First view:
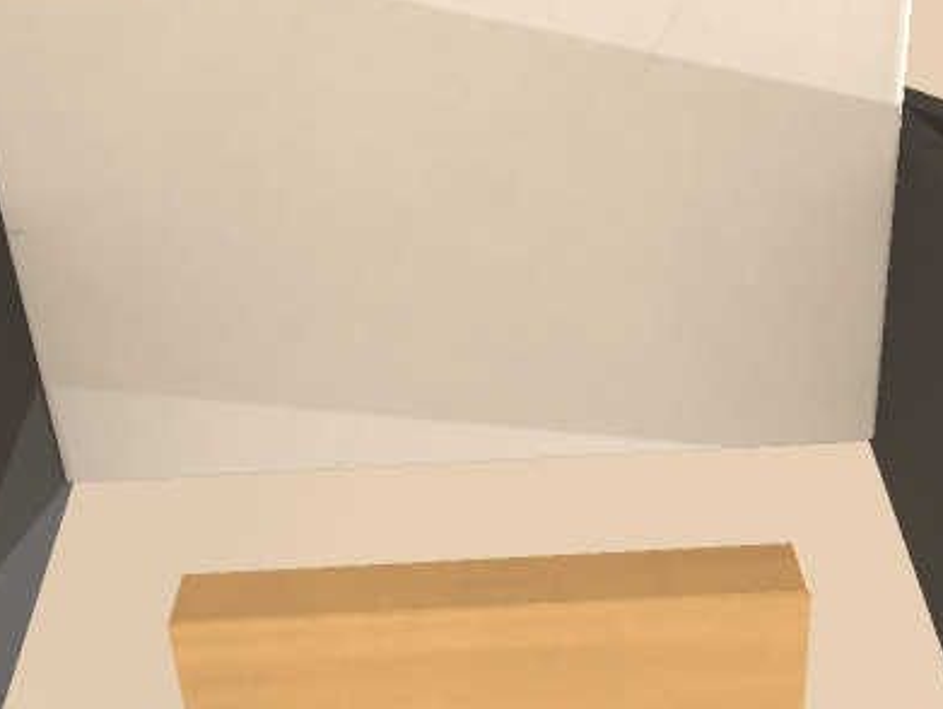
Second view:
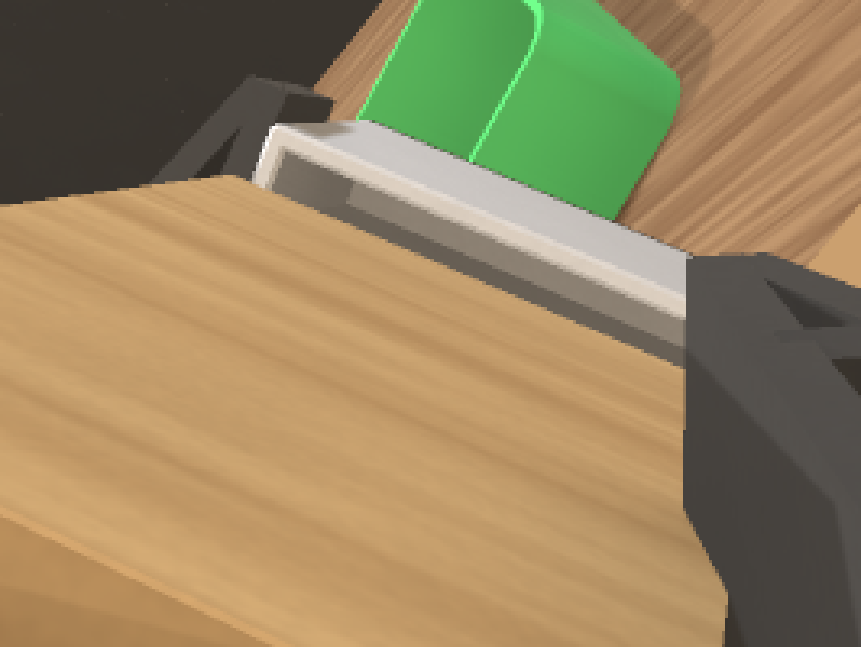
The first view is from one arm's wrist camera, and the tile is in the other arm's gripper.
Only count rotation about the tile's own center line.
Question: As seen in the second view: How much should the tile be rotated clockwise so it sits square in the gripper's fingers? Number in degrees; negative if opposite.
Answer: -26

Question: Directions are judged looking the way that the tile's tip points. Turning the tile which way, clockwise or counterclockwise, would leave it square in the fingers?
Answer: Counterclockwise

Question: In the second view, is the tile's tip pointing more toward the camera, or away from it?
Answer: Away

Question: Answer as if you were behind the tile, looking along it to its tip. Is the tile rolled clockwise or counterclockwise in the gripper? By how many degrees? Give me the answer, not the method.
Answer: Clockwise, 26°
